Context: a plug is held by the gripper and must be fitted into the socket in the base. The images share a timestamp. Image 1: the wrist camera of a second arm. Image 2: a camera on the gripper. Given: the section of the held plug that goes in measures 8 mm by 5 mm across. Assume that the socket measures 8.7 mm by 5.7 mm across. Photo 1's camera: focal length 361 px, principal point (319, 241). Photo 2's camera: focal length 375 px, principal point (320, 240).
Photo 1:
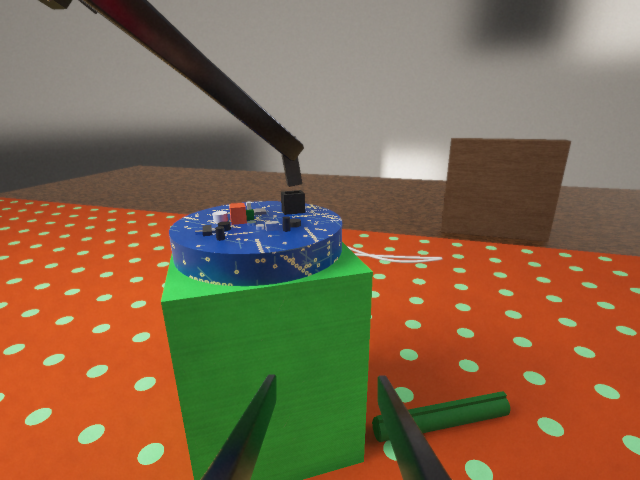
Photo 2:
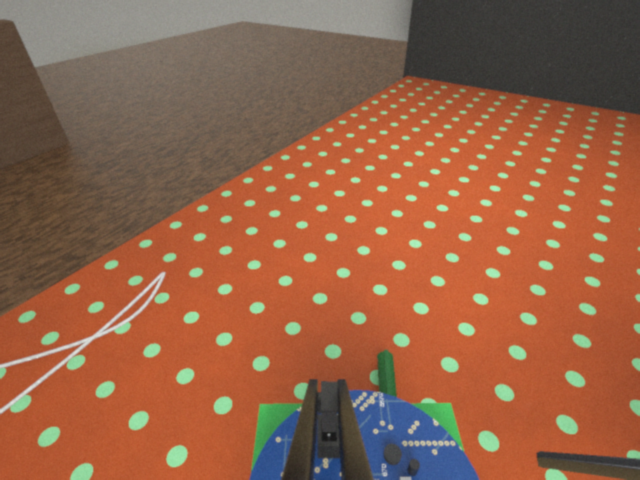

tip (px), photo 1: (294, 184)
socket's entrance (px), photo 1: (292, 192)
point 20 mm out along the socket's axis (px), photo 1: (291, 156)
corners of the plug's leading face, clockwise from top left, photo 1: (287, 185), (300, 182), (302, 184), (288, 187)
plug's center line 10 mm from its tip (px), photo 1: (291, 167)
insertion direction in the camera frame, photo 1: [0.01, 0.94, 0.35]
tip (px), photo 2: (328, 420)
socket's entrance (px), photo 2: (329, 429)
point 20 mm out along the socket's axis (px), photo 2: (329, 403)
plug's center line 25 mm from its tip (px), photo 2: (329, 396)
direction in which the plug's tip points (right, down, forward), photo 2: [0.01, 0.68, 0.74]
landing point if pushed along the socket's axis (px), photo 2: (328, 426)
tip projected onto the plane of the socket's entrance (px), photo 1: (295, 192)
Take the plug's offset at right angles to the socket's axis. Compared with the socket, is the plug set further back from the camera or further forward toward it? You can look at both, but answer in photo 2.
Further back
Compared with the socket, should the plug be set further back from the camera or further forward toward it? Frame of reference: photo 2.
Further forward
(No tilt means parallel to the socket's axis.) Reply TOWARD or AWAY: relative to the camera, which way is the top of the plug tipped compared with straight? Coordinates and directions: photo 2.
TOWARD
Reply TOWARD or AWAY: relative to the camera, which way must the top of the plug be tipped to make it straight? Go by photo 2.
AWAY
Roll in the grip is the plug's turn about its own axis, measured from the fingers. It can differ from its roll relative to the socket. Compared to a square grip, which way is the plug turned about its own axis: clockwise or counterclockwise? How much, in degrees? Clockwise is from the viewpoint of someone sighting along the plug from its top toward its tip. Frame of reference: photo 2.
0°
